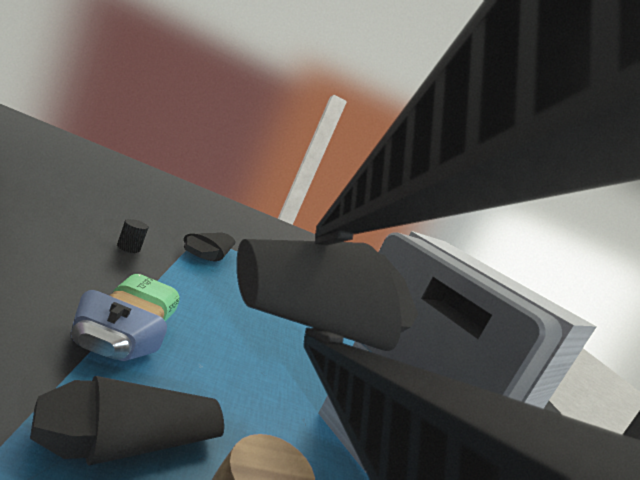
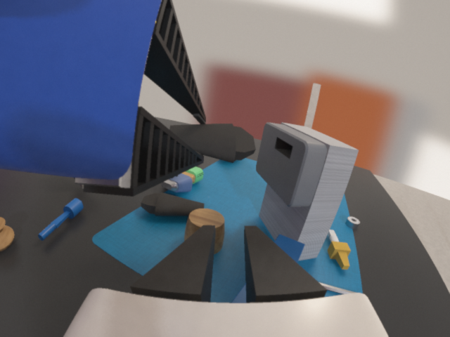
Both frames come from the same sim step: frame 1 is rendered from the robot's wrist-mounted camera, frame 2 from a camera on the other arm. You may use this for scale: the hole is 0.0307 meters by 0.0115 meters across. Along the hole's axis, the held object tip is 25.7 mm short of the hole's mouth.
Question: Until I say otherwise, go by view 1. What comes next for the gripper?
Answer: Tilt the held object's back end 2 degrees down in the image and 3 degrees closer to the camera, pivoting on its leading end. Roll it 31 degrees counterclockwise, as seen from its back end. Move the held object 1 mm down in the image and 7 mm closer to the camera. Then push it straight in.

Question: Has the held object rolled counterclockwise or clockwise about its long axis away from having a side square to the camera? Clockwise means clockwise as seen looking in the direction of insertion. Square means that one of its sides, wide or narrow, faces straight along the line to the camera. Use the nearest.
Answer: counterclockwise

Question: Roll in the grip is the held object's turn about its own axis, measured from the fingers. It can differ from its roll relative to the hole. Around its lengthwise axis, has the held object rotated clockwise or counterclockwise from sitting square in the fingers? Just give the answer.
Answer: counterclockwise
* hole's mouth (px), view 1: (454, 306)
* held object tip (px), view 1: (405, 299)
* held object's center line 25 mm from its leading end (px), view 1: (362, 291)
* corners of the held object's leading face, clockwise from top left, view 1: (394, 285), (404, 278), (418, 314), (407, 320)
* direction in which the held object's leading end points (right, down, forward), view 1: [0.74, 0.20, 0.64]
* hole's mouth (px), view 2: (283, 147)
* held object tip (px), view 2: (253, 144)
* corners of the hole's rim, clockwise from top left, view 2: (276, 136), (293, 146), (289, 159), (274, 148)
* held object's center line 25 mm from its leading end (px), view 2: (225, 141)
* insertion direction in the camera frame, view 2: [0.96, 0.05, 0.29]
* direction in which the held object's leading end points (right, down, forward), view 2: [0.97, 0.09, 0.23]
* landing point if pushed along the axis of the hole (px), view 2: (279, 147)
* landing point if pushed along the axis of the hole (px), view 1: (439, 302)

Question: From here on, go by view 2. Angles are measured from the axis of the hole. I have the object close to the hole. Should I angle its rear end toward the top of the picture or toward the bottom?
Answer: Bottom

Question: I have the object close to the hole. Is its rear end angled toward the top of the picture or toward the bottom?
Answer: Top
